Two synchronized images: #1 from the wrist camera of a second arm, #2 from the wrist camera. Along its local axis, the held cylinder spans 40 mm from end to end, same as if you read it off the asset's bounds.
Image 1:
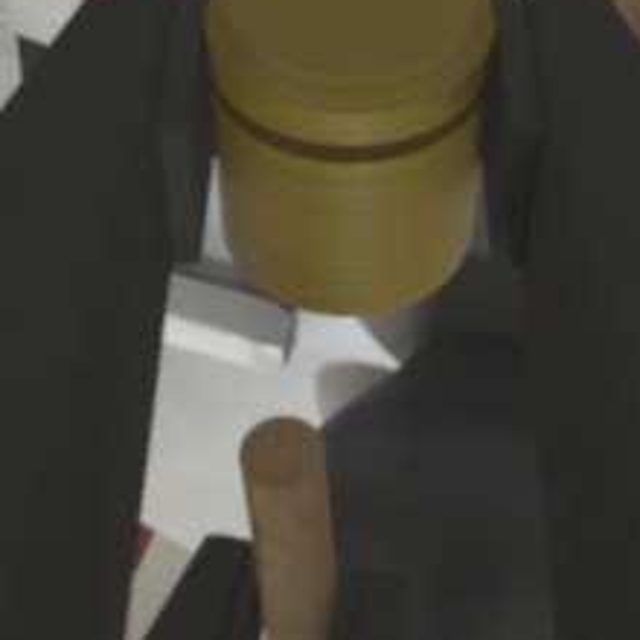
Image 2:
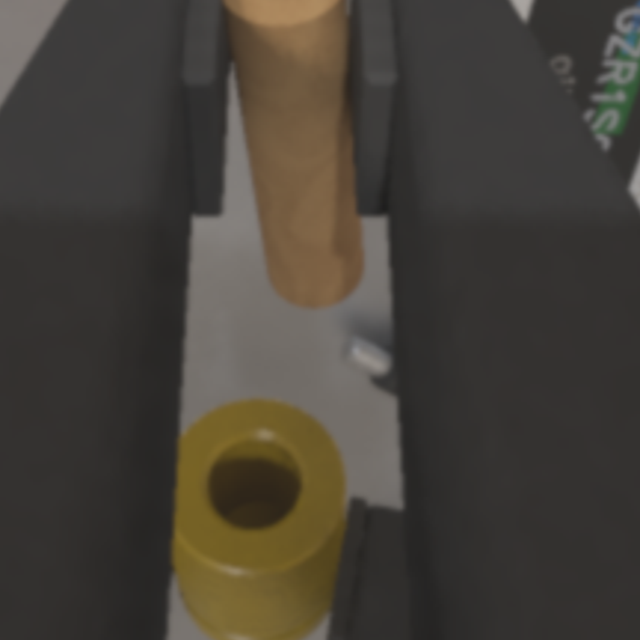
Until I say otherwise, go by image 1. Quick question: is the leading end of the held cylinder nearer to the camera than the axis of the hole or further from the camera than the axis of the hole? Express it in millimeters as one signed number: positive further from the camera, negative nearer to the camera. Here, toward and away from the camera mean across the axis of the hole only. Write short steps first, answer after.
Image 1: tip at [280, 444], hole at [347, 217]
Image 2: tip at [316, 272], hole at [254, 480]
Let g be the gap along the axis, d the offset away from image 1's camera, and s the offset to the right in image 1
s ≈ -6.6 mm
In image 1 it looks 23.9 mm out along the axis: 0.66 g - 0.75 d - 0.04 s = 23.9
In image 2 it looks 17.7 mm out along the axis: 0.45 g + 0.85 d + 0.28 s = 17.7
Solving: g = 38.7 mm, d = 2.5 mm
So: 2.5
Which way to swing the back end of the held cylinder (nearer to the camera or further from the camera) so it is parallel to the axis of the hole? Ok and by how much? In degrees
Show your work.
Tip at [280, 444]
30 mm back along its center line: [299, 597]
If it were straight, that would be at [286, 579]
The difference has a component of 18.4 px nearer to the camera
At about 8.19 px/mm, that's 18.4 / 8.19 = 2.2 mm
Its back end leans asin(2.2 / 30) = 4° that way, so its tip points further from the camera
So: 4° further
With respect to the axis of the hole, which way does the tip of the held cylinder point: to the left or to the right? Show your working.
Tip at [280, 444]
30 mm back along its center line: [299, 597]
If it were straight, that would be at [286, 579]
The difference has a component of 12.4 px to the right
At about 8.27 px/mm, that's 12.4 / 8.27 = 1.5 mm
Its back end leans asin(1.5 / 30) = 3° that way, so its tip points to the left
So: Left
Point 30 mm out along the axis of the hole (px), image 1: [344, 418]
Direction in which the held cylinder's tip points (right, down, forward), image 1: [-0.04, -0.81, -0.58]
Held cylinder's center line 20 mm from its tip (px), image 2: [301, 140]
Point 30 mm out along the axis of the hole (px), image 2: [245, 332]
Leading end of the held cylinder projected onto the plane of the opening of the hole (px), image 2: [315, 472]
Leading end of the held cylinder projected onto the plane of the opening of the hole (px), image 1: [269, 197]
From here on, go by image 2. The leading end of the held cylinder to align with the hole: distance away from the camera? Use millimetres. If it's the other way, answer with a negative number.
-0.7
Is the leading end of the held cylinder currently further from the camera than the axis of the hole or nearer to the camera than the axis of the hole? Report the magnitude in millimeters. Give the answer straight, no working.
0.7 mm further
